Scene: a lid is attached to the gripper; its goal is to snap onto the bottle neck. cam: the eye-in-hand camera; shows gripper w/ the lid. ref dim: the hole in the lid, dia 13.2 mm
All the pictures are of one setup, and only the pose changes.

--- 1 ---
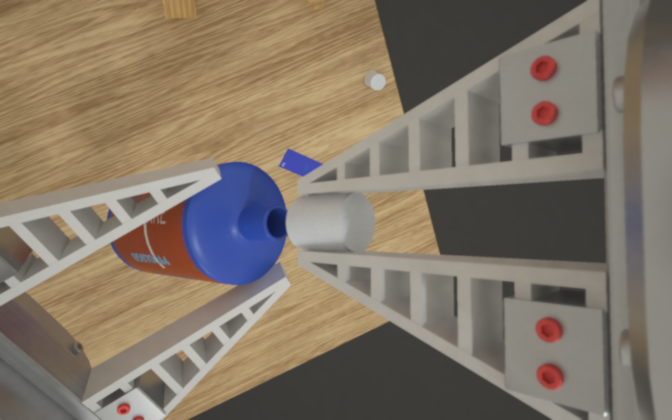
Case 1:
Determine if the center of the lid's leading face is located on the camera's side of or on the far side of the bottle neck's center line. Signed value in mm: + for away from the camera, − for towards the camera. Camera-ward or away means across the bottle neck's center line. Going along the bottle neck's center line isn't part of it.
-0.1
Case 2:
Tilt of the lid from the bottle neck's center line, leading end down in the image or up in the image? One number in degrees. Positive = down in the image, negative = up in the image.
0
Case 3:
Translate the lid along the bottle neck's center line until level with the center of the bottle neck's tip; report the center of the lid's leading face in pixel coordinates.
(278, 222)
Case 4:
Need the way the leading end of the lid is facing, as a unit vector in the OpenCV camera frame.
[-0.77, 0.02, 0.64]
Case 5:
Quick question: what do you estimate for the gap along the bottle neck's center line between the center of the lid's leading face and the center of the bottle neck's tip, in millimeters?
12.4 mm

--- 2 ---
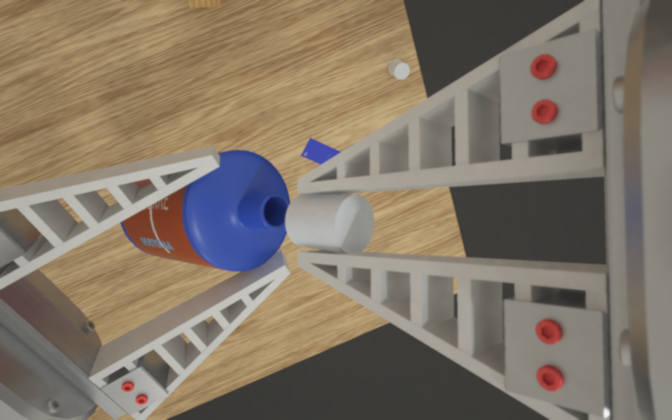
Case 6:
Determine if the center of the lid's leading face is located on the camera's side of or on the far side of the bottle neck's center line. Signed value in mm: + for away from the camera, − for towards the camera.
+1.1
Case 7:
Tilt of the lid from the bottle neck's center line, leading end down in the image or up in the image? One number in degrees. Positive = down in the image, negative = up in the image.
-2
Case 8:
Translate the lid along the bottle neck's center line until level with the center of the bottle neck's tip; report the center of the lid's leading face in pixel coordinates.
(278, 218)
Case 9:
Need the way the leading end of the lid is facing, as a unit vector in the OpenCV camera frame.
[-0.72, -0.05, 0.69]
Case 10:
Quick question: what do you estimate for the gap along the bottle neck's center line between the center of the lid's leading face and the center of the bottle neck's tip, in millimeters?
13.6 mm

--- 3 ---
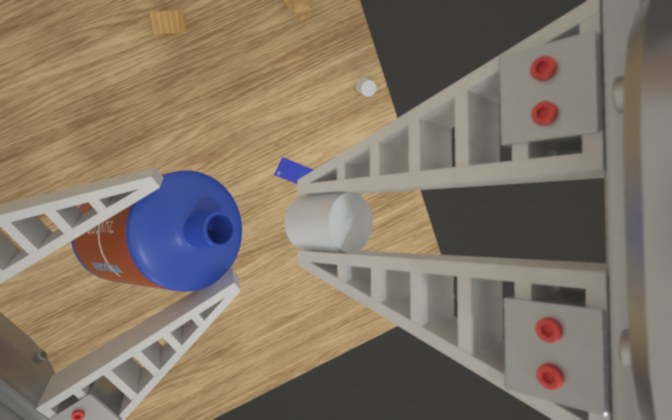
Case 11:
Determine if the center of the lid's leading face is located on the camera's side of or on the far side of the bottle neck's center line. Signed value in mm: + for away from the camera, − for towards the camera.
+12.9
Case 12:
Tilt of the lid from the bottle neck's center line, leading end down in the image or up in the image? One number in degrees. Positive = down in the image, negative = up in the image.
-2
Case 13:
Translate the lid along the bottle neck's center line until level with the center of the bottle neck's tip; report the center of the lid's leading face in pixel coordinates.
(251, 225)
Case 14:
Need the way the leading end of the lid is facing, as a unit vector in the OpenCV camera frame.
[-0.66, 0.02, 0.75]
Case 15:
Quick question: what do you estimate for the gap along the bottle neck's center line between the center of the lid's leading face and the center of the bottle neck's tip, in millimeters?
28.6 mm
